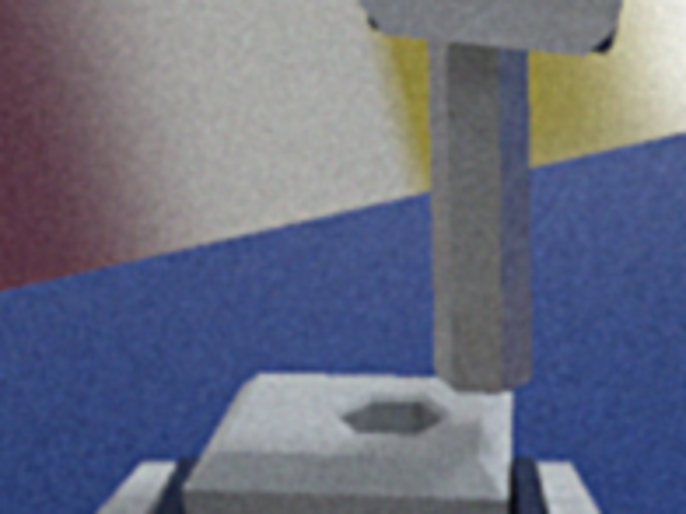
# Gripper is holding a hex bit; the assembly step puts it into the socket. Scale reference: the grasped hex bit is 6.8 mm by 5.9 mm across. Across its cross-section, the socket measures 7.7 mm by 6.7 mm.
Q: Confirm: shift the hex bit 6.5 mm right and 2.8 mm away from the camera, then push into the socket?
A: No. That move goes the wrong way. Swing the hex bit's rear end 2° towards the camera, pivoting on its tip. Twist it 5° counterclockwise, as seen from its rear end. Move the hex bit 6.5 mm left and 2.8 mm away from the camera. Then guide it straight in.
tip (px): (483, 381)
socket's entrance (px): (391, 412)
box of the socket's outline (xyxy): [341, 395, 441, 431]
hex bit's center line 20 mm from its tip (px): (478, 97)
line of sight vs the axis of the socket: 68°
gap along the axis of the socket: 3.5 mm
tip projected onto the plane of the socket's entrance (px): (483, 428)
